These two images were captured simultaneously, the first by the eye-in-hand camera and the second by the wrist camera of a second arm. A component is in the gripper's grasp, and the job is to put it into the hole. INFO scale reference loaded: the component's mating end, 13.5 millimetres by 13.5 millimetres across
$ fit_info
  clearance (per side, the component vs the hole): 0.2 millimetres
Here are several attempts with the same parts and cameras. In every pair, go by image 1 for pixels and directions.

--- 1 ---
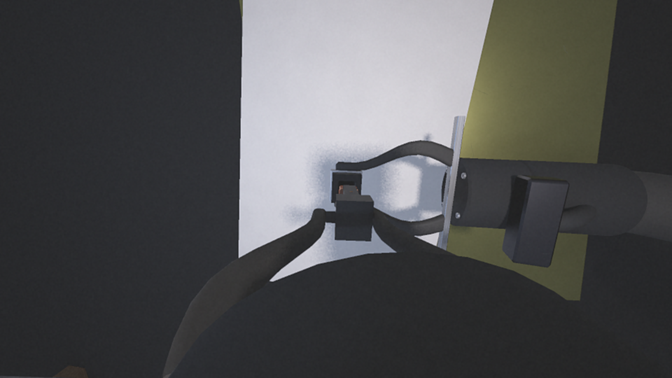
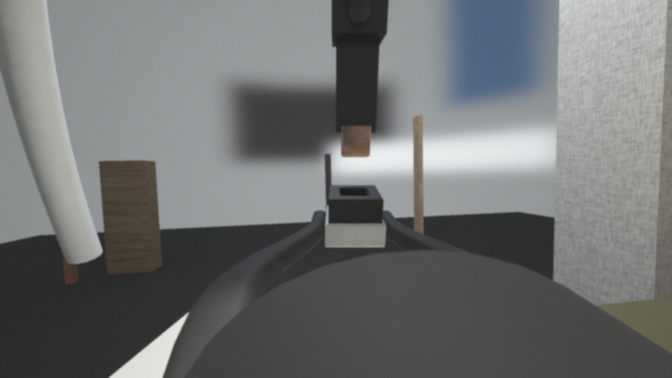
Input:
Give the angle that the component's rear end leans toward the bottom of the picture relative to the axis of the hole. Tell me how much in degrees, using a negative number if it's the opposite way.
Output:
0

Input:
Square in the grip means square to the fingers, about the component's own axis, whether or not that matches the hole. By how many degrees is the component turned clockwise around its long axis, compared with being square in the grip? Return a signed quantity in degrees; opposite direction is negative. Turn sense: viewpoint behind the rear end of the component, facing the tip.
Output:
0

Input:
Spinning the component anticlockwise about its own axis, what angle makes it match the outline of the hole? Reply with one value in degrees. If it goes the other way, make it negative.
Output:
0

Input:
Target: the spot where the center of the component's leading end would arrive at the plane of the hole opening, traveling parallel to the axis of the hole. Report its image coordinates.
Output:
[346, 189]

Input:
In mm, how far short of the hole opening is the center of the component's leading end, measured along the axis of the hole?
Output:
18.4 mm

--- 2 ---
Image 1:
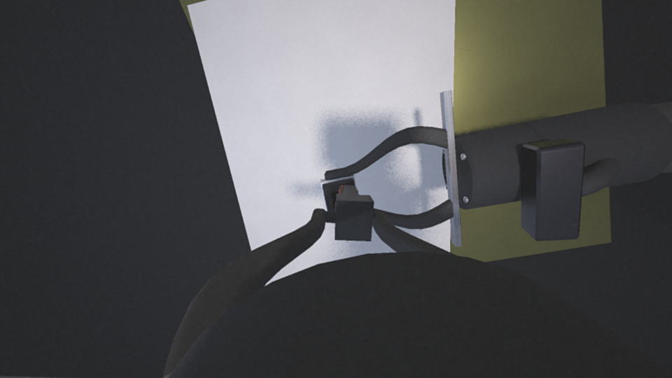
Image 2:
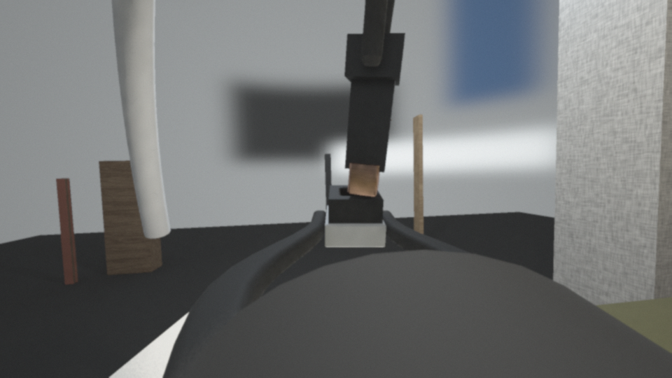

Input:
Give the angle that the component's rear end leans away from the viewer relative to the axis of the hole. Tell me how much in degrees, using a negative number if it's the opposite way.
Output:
-4

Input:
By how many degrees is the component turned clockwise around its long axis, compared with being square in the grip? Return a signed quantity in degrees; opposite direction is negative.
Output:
0

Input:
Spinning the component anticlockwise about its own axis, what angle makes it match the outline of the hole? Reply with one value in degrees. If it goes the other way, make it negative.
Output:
+14

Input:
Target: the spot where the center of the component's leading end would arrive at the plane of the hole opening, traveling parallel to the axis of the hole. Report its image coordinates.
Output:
[347, 193]

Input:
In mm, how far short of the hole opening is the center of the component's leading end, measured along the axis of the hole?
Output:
1.7 mm
